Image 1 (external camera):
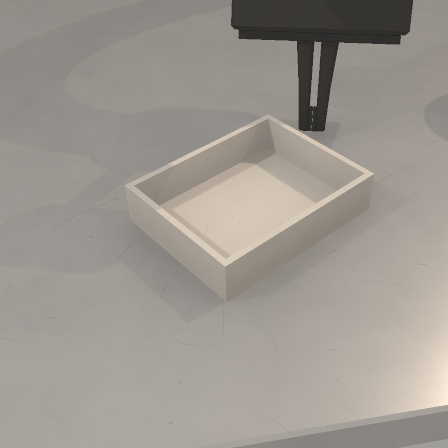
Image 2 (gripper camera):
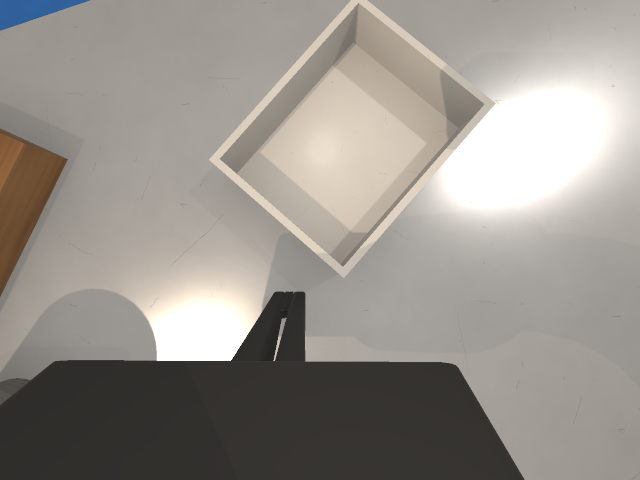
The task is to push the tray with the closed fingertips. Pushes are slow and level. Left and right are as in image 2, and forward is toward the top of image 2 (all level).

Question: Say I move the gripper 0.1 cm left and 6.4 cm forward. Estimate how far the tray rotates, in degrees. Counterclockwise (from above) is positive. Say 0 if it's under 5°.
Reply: -13

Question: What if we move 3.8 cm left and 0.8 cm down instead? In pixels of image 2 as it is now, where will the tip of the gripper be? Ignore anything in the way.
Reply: (230, 292)

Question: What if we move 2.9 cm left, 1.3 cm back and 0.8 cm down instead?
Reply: (245, 313)

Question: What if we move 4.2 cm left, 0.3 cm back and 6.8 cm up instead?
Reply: (121, 345)
